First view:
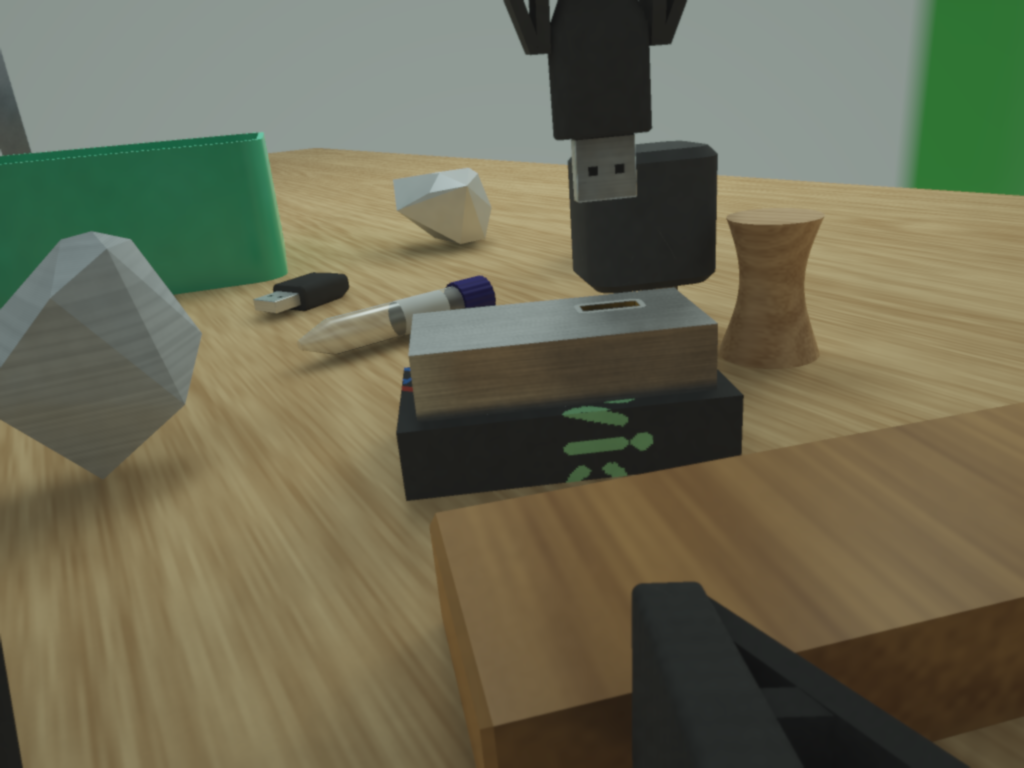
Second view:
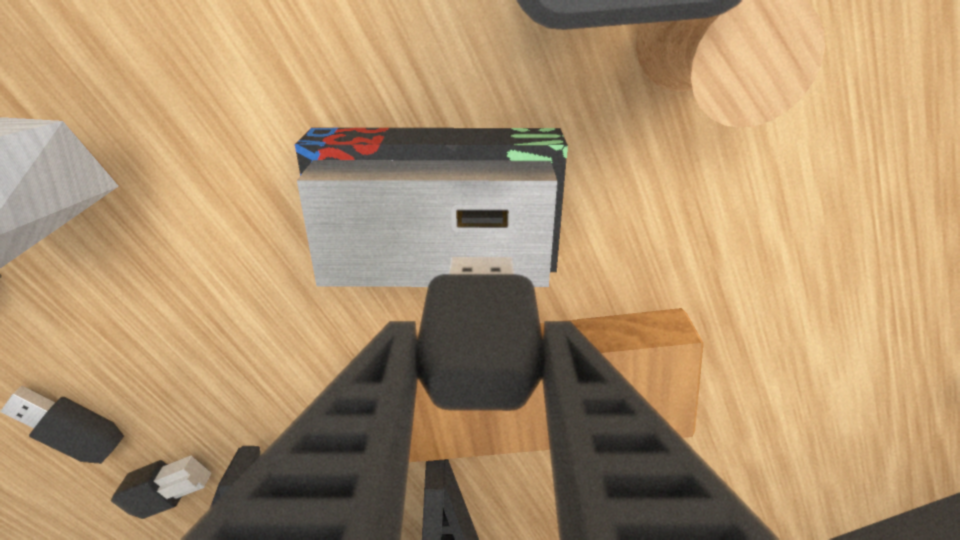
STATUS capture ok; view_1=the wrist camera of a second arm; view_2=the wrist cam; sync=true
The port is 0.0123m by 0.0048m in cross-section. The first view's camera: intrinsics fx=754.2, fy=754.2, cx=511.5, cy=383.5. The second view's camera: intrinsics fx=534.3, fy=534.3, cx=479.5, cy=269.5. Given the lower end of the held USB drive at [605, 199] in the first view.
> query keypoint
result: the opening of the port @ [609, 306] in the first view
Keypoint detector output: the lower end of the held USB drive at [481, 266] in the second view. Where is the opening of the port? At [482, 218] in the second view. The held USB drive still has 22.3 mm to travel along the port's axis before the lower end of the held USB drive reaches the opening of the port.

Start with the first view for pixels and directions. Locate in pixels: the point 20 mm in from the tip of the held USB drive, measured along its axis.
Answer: [600, 92]
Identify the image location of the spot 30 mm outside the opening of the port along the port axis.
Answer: [604, 159]
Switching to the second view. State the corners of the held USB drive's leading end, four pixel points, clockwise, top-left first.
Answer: [451, 256], [512, 256], [511, 276], [451, 276]
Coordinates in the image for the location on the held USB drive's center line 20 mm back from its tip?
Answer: [480, 321]
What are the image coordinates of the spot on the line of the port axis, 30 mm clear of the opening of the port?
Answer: [482, 288]
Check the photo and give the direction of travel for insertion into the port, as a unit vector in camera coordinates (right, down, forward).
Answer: [0.01, -0.51, 0.86]
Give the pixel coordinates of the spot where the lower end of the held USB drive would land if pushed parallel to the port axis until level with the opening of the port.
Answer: [481, 218]
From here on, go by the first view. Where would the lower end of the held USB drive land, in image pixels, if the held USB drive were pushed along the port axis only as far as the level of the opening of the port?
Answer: [609, 306]
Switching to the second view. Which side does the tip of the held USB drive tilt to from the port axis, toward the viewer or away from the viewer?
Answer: away
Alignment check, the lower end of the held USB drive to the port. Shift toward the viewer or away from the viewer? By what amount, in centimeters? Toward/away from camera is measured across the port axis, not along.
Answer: 0.01 cm away
